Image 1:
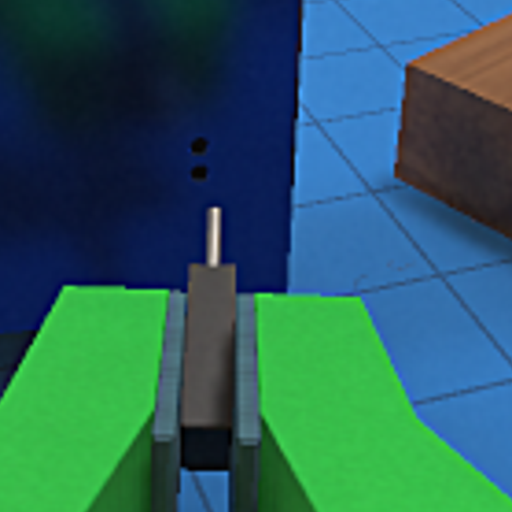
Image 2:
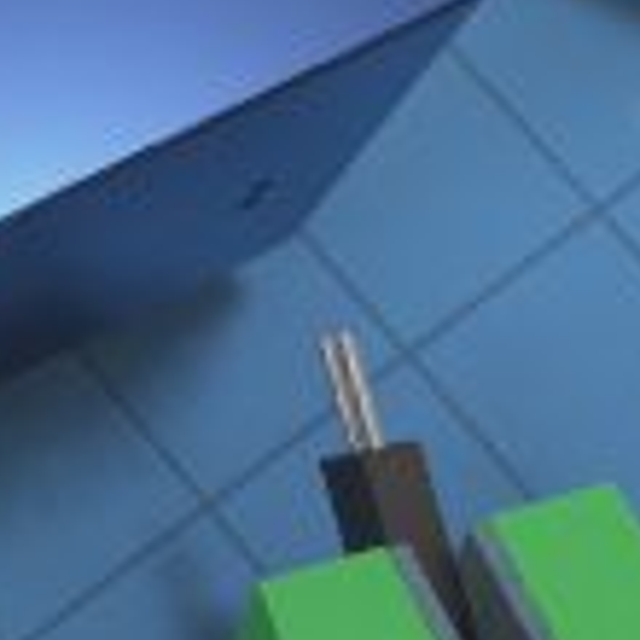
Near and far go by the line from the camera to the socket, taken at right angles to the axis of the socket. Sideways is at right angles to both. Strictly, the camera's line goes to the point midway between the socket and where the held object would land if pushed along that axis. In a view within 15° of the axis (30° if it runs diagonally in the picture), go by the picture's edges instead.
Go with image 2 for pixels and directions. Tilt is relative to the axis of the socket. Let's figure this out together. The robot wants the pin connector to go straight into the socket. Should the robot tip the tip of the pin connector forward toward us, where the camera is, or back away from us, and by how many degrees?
Back away from us, 9 degrees.
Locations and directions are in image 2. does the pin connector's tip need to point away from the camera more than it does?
yes
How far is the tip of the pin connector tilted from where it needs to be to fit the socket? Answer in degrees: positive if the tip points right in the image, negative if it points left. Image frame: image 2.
+16°
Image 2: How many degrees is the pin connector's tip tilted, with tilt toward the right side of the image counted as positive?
16°
